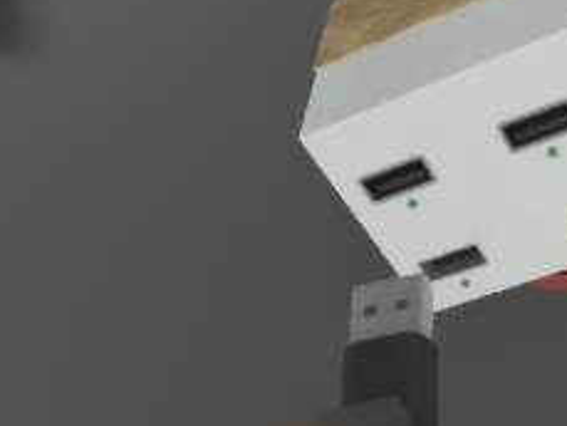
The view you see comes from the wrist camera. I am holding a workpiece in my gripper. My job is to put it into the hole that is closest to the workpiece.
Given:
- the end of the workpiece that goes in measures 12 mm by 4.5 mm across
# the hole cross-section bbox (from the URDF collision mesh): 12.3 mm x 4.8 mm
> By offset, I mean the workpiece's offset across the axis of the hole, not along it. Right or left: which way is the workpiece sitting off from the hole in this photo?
right
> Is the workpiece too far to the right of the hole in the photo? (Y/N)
Y
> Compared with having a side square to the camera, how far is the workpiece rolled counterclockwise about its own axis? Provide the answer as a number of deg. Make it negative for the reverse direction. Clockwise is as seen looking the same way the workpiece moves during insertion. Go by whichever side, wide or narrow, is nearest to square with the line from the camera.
25
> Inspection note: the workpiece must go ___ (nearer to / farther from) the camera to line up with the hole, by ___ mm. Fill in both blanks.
Farther from, 1.9 mm
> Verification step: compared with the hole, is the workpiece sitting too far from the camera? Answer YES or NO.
NO
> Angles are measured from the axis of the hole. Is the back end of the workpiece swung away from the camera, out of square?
Yes
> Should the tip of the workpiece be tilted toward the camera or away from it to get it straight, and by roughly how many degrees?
Away from the camera, 8°
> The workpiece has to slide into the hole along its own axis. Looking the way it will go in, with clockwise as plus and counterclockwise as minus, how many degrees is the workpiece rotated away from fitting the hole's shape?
+8°
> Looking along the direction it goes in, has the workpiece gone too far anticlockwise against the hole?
No
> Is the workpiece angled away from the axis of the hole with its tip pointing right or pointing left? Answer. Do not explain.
Left
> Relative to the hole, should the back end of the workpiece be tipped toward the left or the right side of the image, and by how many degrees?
Toward the left side, 6 degrees
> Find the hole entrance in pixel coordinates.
(397, 180)
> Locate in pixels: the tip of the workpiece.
(393, 287)
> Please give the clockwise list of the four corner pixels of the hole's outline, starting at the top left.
(359, 180), (420, 157), (434, 179), (374, 201)
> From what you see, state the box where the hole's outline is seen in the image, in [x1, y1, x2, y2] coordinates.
[359, 157, 434, 201]
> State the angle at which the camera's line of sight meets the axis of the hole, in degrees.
38
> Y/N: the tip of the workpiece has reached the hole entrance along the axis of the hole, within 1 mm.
No
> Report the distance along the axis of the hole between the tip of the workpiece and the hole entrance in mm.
28.6 mm
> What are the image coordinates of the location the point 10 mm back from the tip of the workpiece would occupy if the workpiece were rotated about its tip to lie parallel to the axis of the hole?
(385, 331)
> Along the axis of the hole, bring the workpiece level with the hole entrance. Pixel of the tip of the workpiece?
(411, 174)
